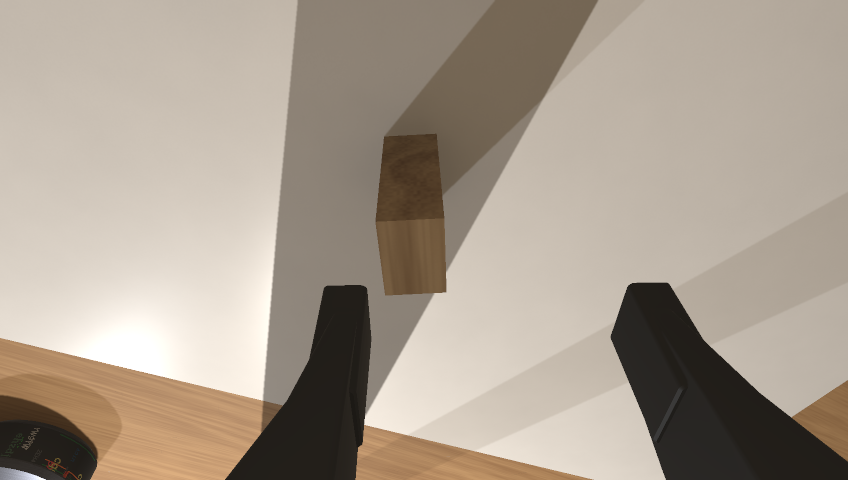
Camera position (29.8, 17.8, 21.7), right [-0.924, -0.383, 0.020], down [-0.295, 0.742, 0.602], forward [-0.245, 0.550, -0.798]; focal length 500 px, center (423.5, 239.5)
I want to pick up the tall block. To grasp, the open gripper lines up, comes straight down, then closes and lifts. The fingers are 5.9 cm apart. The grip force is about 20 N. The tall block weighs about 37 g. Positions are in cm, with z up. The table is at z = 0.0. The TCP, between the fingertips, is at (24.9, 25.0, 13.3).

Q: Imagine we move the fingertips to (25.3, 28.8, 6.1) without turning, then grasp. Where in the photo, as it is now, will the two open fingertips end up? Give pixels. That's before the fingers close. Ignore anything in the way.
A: (338, 243) and (488, 242)

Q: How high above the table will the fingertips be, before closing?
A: 6.1 cm

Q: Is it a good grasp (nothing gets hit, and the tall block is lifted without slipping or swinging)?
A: Yes

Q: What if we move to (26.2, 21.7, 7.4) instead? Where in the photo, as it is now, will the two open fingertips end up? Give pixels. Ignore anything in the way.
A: (373, 80) and (577, 80)
